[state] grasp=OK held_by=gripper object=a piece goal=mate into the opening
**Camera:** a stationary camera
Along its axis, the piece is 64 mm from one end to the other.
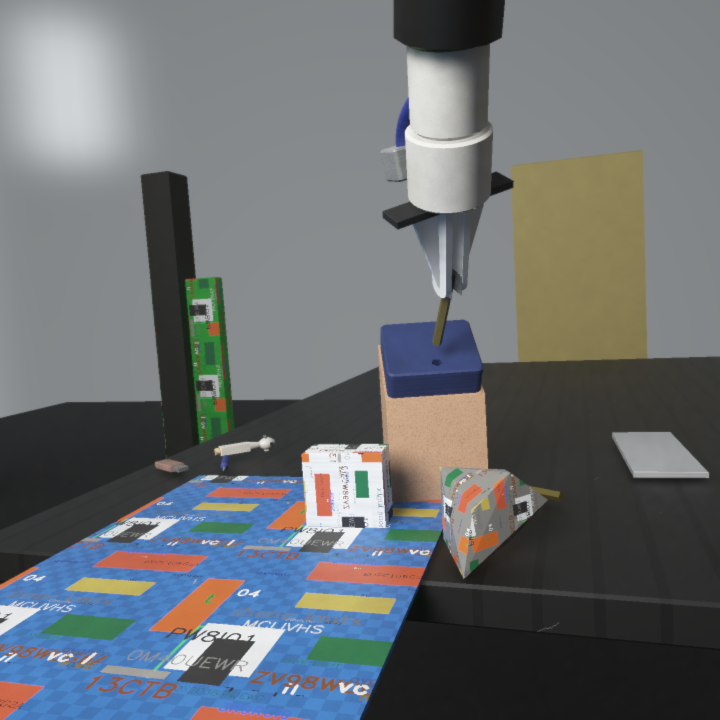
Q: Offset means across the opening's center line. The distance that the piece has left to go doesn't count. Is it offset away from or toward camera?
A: Away
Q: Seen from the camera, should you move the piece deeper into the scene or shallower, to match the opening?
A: Shallower
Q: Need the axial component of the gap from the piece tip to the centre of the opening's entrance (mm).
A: 14.1 mm
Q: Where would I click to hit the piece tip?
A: [436, 343]
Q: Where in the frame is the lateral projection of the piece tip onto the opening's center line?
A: [437, 349]
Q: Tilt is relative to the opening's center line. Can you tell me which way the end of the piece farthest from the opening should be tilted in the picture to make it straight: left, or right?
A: Left
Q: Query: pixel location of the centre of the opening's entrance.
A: [437, 362]
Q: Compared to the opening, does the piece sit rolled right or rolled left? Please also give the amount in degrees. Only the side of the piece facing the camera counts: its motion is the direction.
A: Unclear from this view: probably between 9 deg right and 48 deg right. I'd look again from closer, or from another side.
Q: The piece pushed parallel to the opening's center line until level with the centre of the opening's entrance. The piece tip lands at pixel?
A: [436, 356]
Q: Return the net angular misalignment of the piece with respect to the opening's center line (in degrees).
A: 7 deg
